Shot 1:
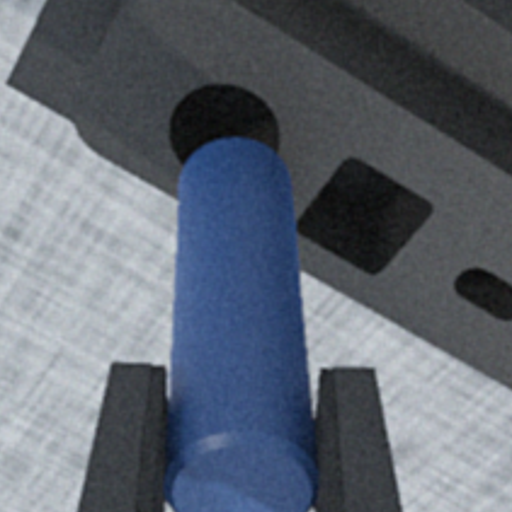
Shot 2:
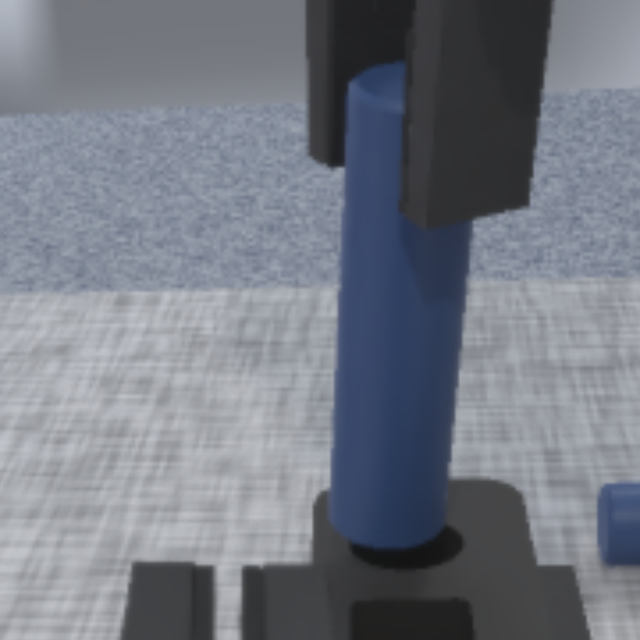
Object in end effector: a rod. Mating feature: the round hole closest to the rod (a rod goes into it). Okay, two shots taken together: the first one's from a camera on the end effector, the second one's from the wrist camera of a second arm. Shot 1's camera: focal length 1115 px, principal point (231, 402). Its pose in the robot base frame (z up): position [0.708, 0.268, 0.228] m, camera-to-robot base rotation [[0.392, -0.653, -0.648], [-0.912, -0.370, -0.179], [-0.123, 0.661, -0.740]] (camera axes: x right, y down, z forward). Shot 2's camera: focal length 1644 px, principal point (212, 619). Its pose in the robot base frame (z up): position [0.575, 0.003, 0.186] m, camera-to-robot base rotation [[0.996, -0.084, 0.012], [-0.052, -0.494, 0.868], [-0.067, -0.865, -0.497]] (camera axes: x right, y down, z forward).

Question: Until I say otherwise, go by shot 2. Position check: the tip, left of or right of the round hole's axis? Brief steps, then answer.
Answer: Tip at (386, 521), round hole at (406, 543)
Gap along the axis ≈ 6.8 mm
Pushed straight in, it lands at (386, 557)
Its miss has a component of 19.7 px left
Scale that way ≈ 5.93 px/mm
Offset = 19.7 / 5.93 = 3.3 mm
So: left
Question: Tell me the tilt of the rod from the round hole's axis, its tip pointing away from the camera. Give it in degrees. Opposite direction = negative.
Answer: 6
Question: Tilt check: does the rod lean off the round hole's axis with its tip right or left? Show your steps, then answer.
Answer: Tip at (386, 521)
50 mm back along its center line: (406, 238)
If it were straight, that would be at (381, 225)
The difference has a component of 24.4 px right
At about 6.72 px/mm, that's 24.4 / 6.72 = 3.6 mm
Its tail end leans asin(3.6 / 50) = 4° that way, so its tip points left
So: left
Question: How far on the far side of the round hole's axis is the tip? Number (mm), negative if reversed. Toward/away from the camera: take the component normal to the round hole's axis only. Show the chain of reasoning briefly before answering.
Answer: Shot 2: tip at (386, 521), round hole at (406, 543)
Shot 1: tip at (235, 185), round hole at (224, 135)
Let g be the gap along the axis, d the offset away from shot 2's camera, and s the offset to the right in shot 2
s ≈ -3.3 mm
In shot 2 it looks 3.6 mm out along the axis: 0.89 g + 0.46 d = 3.6
In shot 1 it looks 4.0 mm across the axis (right is positive): -0.95 d + 0.31 s = 4.0
Solving: g = 6.8 mm, d = -5.3 mm
So: -5.3
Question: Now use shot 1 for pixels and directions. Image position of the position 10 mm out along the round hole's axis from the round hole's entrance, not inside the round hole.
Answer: (216, 164)
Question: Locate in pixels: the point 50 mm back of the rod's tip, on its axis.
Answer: (239, 372)
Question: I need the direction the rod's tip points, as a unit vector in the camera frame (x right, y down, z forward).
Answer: [-0.01, -0.66, 0.75]
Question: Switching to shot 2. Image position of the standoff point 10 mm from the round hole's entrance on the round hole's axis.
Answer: (405, 490)
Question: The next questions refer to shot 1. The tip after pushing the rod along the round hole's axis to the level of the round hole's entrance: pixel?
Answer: (239, 165)
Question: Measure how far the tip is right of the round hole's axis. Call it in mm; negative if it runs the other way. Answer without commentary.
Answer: 3.9
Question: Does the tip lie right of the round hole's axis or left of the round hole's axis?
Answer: right
